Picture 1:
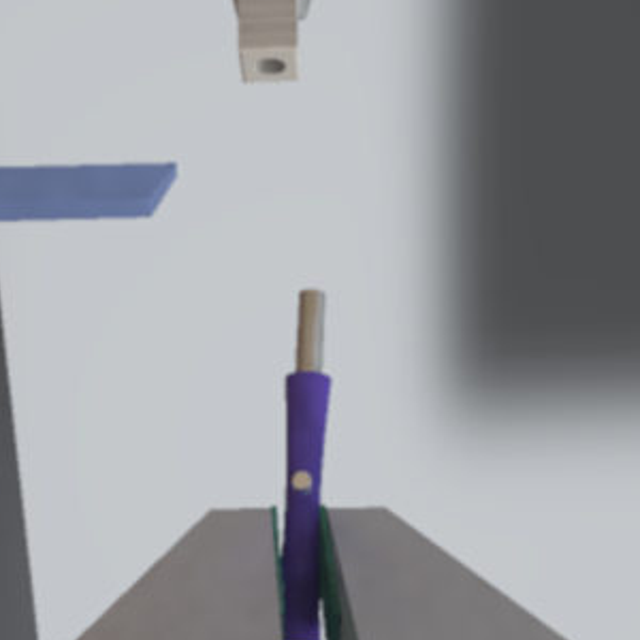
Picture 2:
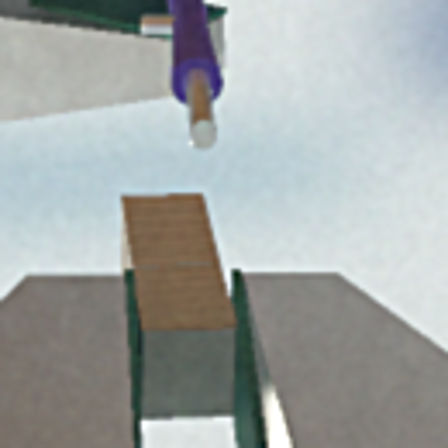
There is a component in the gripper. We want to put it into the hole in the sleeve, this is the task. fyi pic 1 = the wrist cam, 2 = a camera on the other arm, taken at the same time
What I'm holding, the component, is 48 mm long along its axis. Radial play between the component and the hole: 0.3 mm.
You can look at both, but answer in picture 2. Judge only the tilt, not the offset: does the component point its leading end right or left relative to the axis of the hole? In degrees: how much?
Left, 4°
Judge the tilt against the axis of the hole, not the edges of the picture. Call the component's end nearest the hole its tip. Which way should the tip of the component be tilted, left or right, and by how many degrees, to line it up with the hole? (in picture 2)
Right, 4 degrees
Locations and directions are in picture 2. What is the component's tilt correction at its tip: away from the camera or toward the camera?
The tip needs 3° toward the camera.
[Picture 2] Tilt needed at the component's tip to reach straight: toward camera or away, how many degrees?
Toward, 3°
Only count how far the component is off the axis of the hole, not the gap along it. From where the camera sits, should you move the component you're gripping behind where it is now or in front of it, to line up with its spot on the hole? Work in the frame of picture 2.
In front
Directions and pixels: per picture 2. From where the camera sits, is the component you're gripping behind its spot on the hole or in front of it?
Behind
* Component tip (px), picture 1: [312, 293]
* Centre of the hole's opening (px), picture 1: [269, 67]
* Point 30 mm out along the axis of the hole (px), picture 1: [272, 254]
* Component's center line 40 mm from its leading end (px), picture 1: [299, 580]
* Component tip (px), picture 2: [203, 135]
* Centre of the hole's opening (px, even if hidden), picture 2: [160, 233]
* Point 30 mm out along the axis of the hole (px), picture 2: [134, 101]
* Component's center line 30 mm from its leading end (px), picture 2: [189, 18]
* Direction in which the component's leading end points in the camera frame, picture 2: [0.06, 0.50, -0.86]
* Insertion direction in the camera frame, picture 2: [0.12, 0.44, -0.89]
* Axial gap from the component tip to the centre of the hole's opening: 32 mm
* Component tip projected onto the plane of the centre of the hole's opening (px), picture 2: [243, 279]
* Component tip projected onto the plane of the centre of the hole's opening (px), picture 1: [307, 99]
